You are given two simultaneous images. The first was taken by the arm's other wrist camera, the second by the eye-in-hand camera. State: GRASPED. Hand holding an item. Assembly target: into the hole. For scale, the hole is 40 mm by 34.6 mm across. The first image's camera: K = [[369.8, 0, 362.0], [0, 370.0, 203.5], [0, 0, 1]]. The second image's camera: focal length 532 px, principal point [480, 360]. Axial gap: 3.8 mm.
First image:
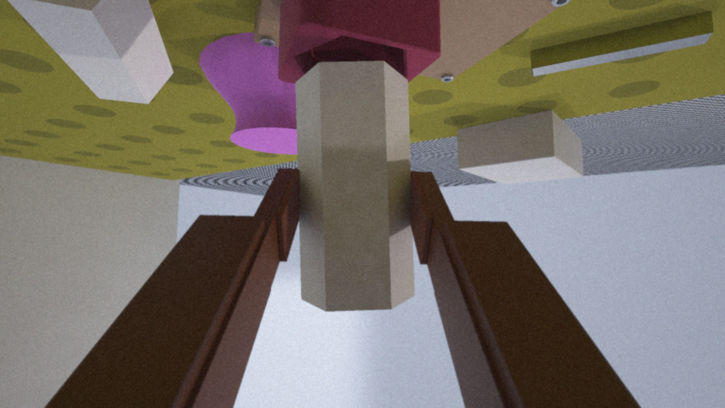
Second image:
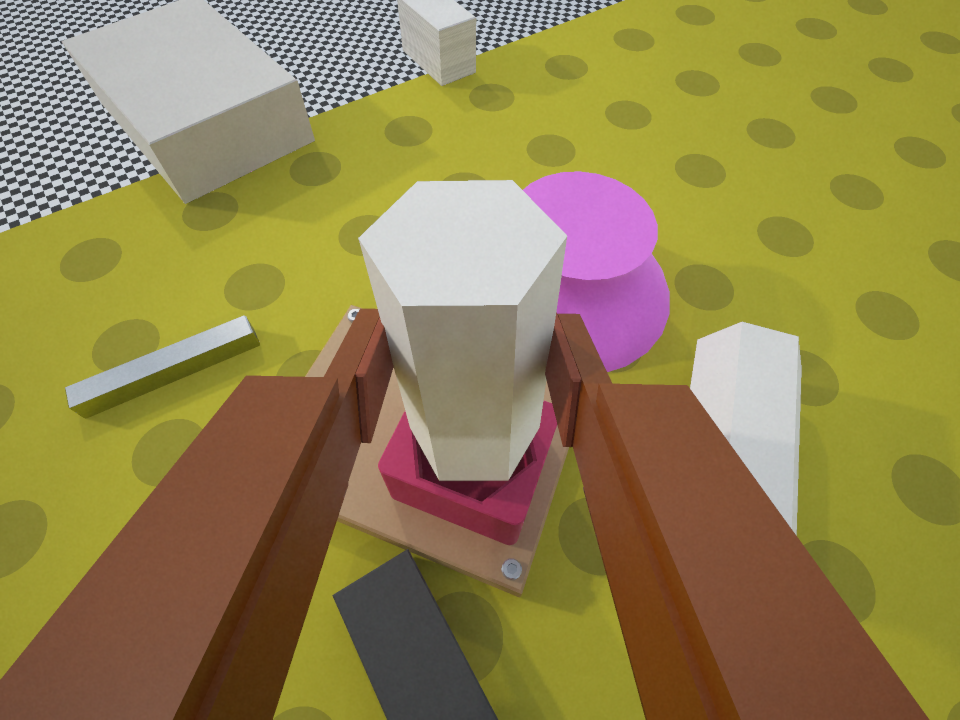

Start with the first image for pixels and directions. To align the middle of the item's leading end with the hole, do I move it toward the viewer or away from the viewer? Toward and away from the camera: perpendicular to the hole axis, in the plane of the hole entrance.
toward
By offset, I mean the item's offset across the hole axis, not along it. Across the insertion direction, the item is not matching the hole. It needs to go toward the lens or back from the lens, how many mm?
Toward the lens, 2 mm.
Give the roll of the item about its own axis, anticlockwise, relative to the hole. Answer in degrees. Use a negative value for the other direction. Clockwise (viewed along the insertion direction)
21
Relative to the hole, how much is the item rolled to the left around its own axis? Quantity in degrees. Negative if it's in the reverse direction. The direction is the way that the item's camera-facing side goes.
21
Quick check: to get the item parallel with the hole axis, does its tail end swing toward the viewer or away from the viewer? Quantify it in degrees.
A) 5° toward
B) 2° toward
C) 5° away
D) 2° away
A
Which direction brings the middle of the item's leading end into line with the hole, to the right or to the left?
right
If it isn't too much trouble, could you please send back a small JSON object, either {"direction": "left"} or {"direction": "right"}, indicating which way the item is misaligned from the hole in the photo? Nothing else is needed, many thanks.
{"direction": "left"}
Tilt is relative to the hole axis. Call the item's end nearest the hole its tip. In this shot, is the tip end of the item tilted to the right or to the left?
It's tilted to the left.
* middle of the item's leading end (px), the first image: [351, 81]
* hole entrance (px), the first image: [354, 68]
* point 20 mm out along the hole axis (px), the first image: [353, 124]
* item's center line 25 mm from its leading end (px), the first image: [353, 152]
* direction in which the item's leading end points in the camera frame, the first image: [-0.03, -1.00, 0.02]
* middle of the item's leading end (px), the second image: [474, 427]
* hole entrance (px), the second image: [472, 437]
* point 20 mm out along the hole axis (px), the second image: [472, 409]
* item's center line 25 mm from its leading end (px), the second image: [471, 382]
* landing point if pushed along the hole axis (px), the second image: [474, 432]
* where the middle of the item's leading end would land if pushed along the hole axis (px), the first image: [351, 70]
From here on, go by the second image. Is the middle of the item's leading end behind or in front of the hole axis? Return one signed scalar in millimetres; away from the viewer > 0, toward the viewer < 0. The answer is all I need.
2
